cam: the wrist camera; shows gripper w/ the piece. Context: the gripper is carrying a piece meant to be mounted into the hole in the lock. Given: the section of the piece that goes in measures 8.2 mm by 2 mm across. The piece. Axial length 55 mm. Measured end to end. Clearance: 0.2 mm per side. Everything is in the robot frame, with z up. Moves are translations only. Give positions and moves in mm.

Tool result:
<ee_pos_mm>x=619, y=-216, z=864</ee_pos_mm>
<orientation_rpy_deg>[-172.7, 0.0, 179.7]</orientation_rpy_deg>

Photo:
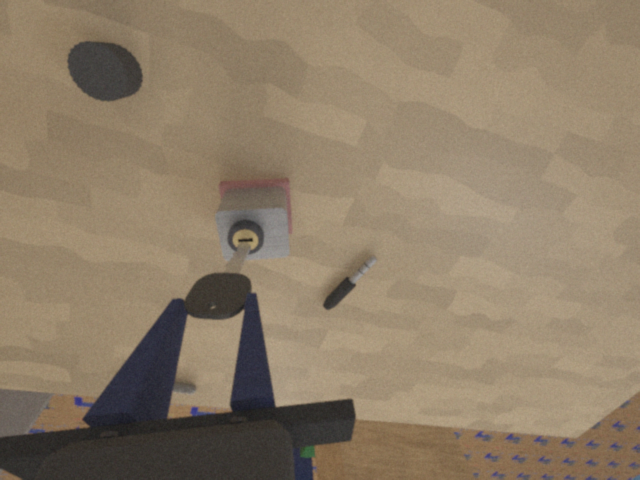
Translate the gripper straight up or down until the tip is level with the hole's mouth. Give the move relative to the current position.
x=0, y=0, z=-3
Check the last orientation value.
[-172.7, 0.0, 179.7]
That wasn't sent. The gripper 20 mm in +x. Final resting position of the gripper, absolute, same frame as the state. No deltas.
x=639, y=-216, z=864
